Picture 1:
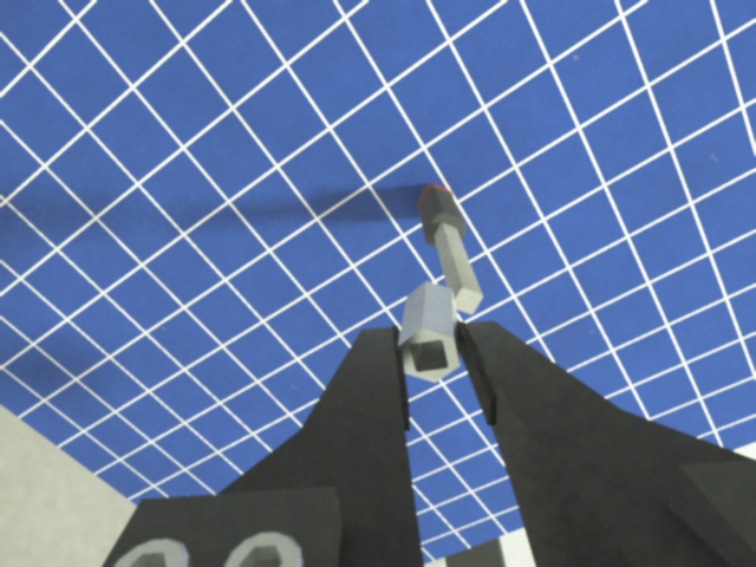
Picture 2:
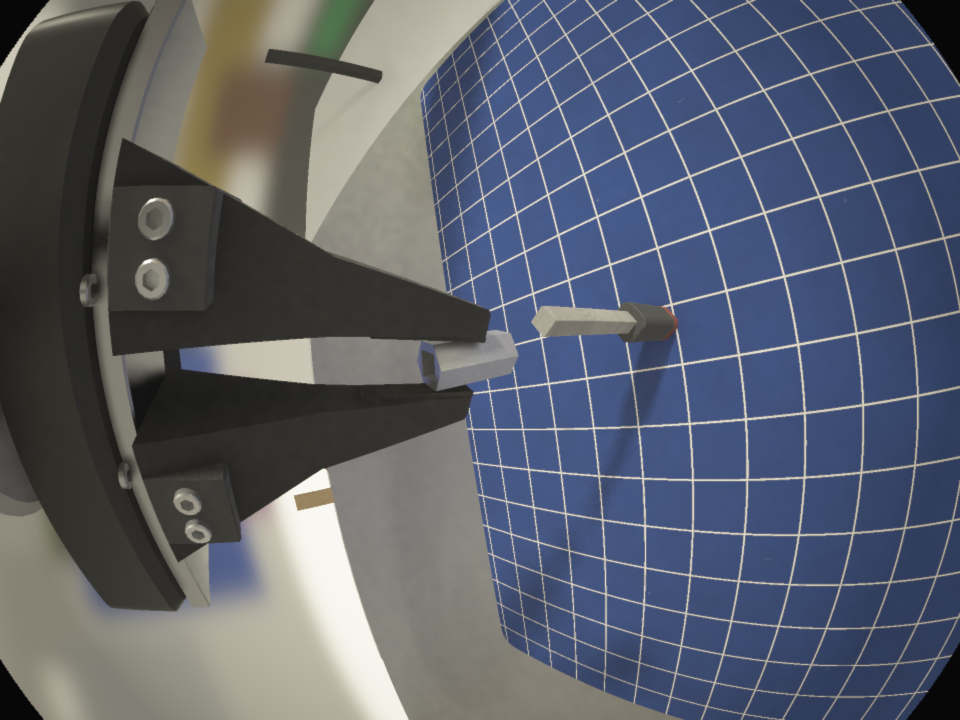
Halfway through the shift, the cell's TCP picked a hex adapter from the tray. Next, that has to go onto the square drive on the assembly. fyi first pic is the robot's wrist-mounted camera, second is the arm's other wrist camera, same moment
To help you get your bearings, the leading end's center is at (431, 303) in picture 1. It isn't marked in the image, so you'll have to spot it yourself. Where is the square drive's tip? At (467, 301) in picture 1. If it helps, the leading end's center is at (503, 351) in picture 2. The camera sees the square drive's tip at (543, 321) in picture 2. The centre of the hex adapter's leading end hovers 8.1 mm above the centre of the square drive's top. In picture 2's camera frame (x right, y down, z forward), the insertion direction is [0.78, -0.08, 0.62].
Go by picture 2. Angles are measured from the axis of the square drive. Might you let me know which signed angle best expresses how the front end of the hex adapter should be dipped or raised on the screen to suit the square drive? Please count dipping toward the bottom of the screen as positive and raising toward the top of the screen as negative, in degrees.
+4.8°
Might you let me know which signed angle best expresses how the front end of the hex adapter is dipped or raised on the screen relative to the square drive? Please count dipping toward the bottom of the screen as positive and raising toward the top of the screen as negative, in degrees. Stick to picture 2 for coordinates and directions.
-4.8°
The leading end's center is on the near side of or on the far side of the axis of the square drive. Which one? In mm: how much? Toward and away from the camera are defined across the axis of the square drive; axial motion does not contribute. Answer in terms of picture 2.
far side, 7.7 mm
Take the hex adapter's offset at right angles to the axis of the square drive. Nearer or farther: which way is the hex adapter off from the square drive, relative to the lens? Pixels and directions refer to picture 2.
Farther
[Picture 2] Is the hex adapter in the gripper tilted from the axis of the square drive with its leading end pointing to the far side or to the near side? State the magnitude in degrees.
near side, 5.1 degrees
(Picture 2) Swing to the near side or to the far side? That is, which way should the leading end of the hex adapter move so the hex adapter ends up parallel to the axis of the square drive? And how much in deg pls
far side, 5.1 degrees
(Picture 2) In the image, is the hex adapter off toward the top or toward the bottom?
Bottom
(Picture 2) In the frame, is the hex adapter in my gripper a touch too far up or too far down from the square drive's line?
down
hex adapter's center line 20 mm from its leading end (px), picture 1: (429, 347)
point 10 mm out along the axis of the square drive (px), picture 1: (473, 321)
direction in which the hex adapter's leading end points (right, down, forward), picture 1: [0.14, -0.41, 0.90]
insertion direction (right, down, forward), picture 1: [0.02, -0.45, 0.89]
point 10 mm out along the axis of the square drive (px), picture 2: (517, 321)
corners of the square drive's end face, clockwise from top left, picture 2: (542, 305), (555, 320), (543, 337), (530, 322)
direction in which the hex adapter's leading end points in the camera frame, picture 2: [0.83, -0.17, 0.54]
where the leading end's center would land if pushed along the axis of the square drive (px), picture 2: (524, 349)
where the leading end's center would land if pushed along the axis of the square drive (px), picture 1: (429, 288)
